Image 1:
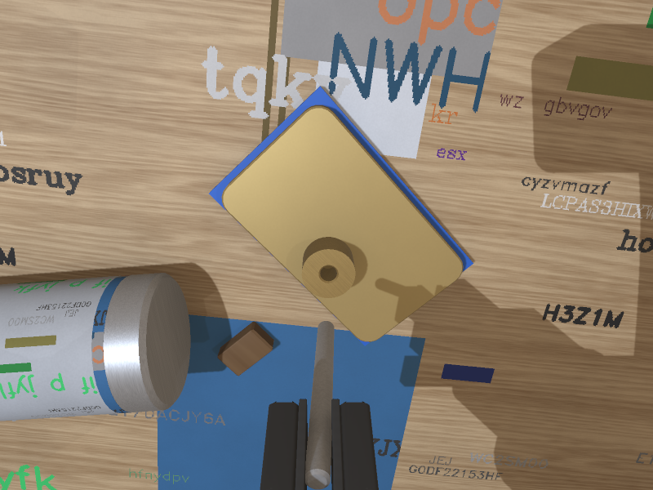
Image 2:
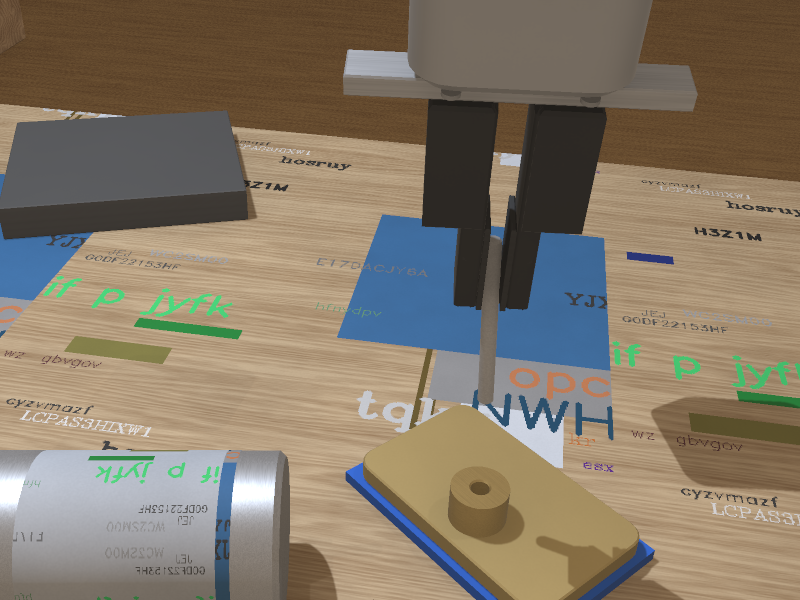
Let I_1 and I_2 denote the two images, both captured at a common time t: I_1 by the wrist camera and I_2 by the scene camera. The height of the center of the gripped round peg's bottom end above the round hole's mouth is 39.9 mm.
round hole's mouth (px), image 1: x=328, y=274
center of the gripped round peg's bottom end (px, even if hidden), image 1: x=326, y=327
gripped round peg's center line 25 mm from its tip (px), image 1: x=323, y=373
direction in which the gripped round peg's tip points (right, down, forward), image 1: [0.04, -0.33, 0.94]
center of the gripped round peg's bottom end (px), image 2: x=485, y=400
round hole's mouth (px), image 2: x=480, y=487
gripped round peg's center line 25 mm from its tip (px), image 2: x=488, y=338
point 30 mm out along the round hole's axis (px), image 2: x=487, y=423
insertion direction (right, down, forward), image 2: [-0.04, 0.84, 0.55]
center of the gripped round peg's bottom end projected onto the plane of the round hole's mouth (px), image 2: x=475, y=487
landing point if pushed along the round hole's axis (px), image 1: x=324, y=274

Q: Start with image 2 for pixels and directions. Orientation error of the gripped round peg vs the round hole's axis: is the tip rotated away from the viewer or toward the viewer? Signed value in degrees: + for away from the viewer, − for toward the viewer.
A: -1

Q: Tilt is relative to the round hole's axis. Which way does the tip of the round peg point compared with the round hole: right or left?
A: Right

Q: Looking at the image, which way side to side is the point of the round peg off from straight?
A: Right
